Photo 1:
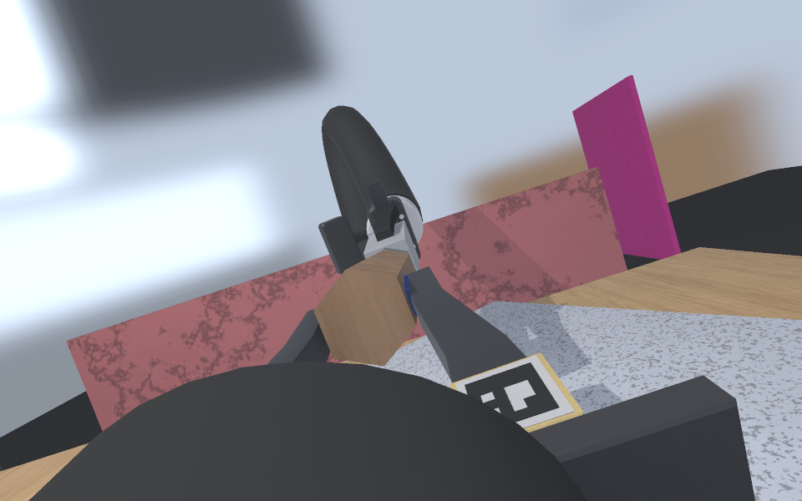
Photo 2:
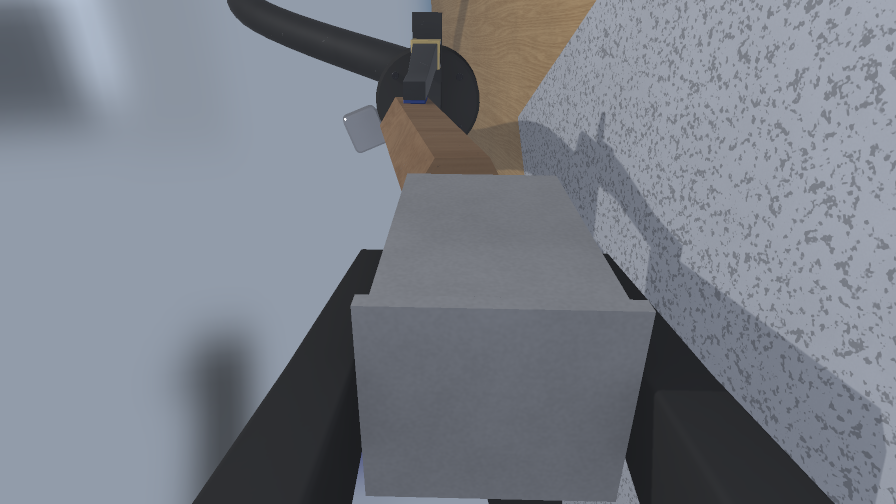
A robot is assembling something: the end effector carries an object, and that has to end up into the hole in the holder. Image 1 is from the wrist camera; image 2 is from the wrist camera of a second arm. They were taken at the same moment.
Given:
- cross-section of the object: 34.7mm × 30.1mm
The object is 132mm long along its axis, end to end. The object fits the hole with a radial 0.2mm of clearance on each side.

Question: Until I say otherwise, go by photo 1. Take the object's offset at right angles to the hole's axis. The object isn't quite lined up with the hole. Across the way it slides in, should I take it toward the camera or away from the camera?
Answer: away
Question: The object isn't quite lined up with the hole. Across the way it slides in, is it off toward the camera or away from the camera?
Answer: toward
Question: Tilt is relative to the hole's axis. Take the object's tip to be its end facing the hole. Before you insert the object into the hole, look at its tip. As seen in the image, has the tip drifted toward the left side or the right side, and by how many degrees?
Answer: The right side, 4 degrees
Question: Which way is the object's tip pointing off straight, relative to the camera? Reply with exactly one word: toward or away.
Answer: away
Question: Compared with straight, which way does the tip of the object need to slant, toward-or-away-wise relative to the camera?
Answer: Toward the camera
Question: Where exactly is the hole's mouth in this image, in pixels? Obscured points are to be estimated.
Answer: (393, 268)
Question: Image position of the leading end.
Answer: (393, 273)
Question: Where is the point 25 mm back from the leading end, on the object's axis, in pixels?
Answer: (390, 278)
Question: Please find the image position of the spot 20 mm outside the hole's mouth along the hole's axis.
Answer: (393, 277)
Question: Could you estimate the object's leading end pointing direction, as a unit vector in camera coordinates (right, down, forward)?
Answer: [0.05, -0.05, 1.00]
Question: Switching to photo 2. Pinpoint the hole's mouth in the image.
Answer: (479, 233)
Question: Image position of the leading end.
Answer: (460, 204)
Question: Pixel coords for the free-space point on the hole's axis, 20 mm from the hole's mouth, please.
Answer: (476, 208)
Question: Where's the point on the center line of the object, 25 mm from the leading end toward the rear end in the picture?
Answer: (446, 181)
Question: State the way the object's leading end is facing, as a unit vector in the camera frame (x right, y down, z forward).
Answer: [0.18, 0.41, -0.89]
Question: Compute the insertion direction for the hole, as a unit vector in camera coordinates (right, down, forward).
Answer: [-0.02, 0.42, -0.91]
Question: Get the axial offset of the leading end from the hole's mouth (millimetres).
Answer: 28.9
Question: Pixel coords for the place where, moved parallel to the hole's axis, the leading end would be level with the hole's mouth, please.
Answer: (460, 240)
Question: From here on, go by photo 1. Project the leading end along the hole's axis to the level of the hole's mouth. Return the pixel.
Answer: (393, 262)
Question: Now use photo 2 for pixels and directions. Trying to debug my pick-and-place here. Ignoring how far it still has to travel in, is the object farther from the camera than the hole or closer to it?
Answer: Farther
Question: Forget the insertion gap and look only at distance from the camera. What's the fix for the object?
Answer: Move it toward the camera.
